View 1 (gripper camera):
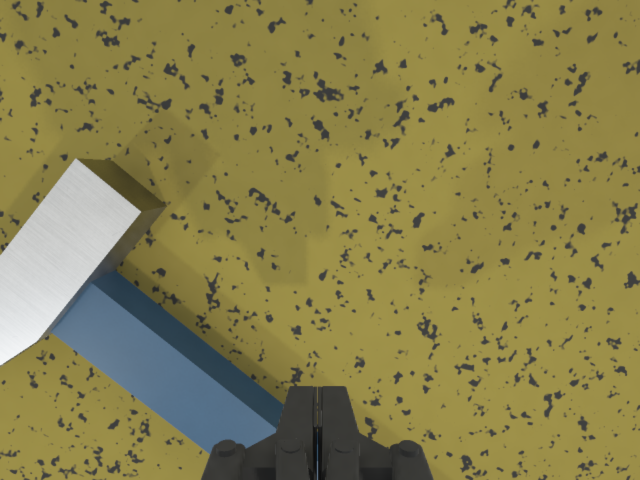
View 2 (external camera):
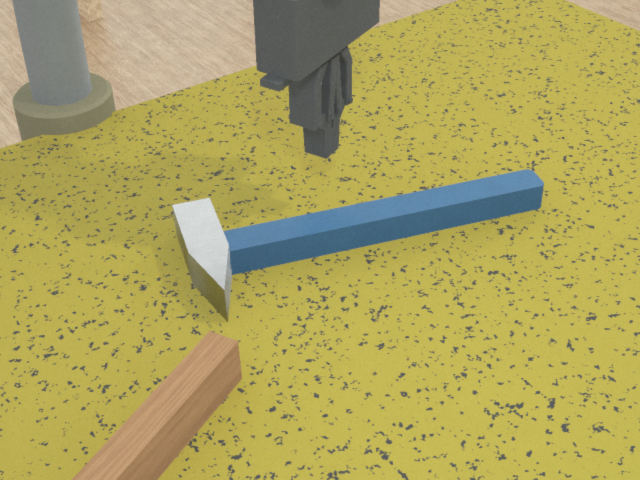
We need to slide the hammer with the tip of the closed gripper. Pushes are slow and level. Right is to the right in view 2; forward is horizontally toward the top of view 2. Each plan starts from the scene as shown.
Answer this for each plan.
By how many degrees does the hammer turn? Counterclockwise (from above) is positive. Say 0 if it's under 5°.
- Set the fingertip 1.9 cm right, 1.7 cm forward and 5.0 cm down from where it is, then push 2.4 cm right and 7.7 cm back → -24
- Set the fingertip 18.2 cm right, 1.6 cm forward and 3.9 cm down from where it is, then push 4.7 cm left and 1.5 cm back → 0
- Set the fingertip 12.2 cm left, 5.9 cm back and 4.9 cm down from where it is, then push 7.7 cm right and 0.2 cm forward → -29
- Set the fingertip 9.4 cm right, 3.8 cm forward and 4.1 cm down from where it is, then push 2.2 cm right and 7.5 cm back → -15
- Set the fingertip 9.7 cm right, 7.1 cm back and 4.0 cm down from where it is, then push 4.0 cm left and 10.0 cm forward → 26
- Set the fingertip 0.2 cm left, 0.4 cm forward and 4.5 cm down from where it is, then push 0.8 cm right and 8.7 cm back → -38
